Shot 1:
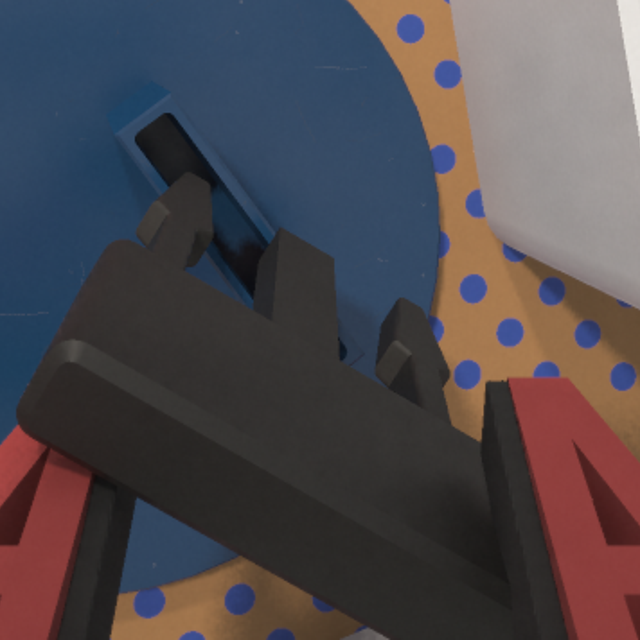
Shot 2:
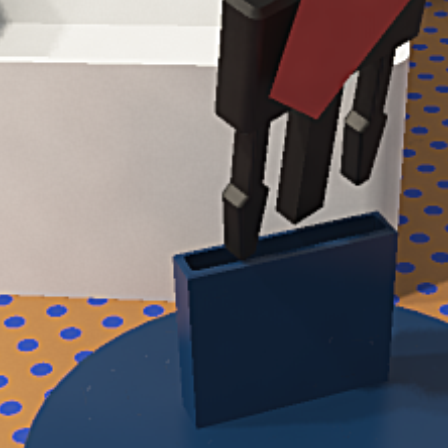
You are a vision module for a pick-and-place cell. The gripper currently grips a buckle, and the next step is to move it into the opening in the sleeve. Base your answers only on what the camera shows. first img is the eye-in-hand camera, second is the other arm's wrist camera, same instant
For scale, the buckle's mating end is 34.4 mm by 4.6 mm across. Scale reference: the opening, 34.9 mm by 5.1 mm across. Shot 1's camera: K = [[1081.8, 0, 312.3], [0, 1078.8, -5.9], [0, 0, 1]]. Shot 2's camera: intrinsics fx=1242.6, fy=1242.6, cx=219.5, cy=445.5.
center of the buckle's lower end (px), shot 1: (296, 257)
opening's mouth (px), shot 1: (242, 247)
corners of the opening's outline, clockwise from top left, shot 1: (131, 137), (169, 108), (350, 353), (315, 383)
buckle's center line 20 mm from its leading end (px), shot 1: (293, 336)
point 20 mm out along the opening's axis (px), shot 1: (275, 288)
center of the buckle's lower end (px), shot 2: (299, 210)
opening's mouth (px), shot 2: (286, 242)
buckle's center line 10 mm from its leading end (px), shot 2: (305, 165)
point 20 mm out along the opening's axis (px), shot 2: (286, 131)
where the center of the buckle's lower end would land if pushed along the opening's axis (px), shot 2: (298, 226)
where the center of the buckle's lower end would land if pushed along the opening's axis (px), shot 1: (291, 252)

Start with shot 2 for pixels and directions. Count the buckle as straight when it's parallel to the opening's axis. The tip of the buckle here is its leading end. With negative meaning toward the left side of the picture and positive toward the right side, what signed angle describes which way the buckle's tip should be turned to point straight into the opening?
+6°

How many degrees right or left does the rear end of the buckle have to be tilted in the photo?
6° left.

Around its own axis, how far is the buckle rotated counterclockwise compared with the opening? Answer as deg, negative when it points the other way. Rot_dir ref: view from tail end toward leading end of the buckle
23

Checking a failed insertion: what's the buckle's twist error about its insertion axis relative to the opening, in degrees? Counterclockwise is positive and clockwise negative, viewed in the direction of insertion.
23°

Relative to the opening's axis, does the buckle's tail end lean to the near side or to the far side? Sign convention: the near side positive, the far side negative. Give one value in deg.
14

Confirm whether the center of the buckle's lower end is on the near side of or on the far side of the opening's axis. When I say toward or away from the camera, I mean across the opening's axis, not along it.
far side

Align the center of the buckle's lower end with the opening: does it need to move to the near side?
yes

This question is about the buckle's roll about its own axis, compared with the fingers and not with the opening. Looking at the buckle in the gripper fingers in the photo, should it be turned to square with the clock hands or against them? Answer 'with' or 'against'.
against

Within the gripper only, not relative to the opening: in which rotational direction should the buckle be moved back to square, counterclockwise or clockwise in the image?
Counterclockwise
